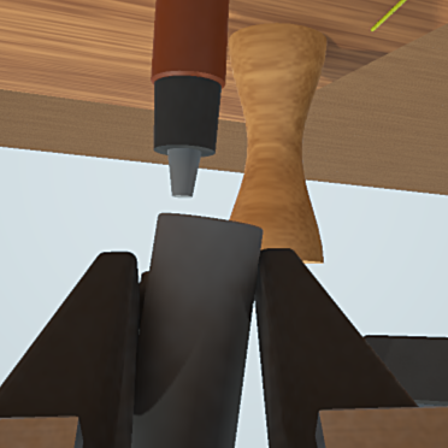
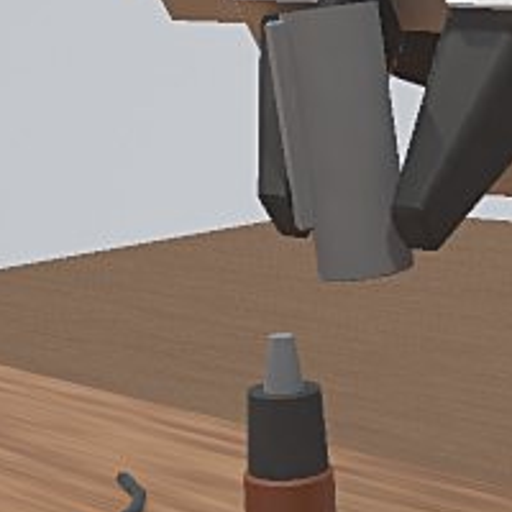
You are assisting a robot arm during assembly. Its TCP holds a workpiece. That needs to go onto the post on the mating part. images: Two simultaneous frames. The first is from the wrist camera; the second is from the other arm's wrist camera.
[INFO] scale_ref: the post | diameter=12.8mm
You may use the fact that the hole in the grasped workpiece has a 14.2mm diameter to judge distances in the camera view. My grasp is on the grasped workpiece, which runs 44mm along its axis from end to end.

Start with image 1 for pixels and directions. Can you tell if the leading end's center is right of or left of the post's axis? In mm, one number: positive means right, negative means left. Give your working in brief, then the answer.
Leading end at (210, 221), post at (182, 196)
Gap along the axis ≈ 6.3 mm
Pushed straight on, it lands at (212, 180)
Its miss has a component of 29.2 px right
Scale that way ≈ 5.95 px/mm
Offset = 29.2 / 5.95 = 4.9 mm
Final answer: 4.9
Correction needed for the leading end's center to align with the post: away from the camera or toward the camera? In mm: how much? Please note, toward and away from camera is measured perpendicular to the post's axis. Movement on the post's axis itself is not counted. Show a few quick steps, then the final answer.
Image 1: leading end at (210, 221), post at (182, 196)
Image 2: leading end at (366, 271), post at (281, 335)
Let g be the gap along the axis, d the offset away from image 1's camera, and s the offset to the right in image 1
s ≈ 4.9 mm
In image 1 it looks 3.4 mm out along the axis: 0.99 g + 0.13 d = 3.4
In image 2 it looks 14.7 mm across the axis (right is positive): -0.48 d + 0.88 s = 14.7
Solving: g = 6.3 mm, d = -21.6 mm
Final answer: 21.6 mm away
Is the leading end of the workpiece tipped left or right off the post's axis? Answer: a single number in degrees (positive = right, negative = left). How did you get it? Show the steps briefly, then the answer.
Leading end at (210, 221)
30 mm back along its center line: (180, 429)
If it were straight, that would be at (201, 432)
The difference has a component of 20.7 px left
At about 7.03 px/mm, that's 20.7 / 7.03 = 2.9 mm
Its tail end leans asin(2.9 / 30) = 6° that way, so its leading end points right
Final answer: 6
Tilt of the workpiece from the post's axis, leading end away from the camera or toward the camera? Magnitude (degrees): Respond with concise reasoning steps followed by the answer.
If it were straight, the workpiece would be seen about 85° from end-on
It's seen about 86° from end-on
Its tail end leans 86 - 85 = 1° away from the camera, so its leading end points toward the camera
Final answer: 1° toward
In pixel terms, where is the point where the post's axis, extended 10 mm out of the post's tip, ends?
(179, 251)
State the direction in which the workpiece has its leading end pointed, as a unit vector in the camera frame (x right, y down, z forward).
[0.14, -0.98, 0.16]
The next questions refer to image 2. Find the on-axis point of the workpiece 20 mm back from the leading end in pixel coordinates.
(349, 152)
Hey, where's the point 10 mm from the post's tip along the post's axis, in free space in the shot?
(277, 272)
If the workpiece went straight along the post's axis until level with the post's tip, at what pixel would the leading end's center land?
(368, 308)
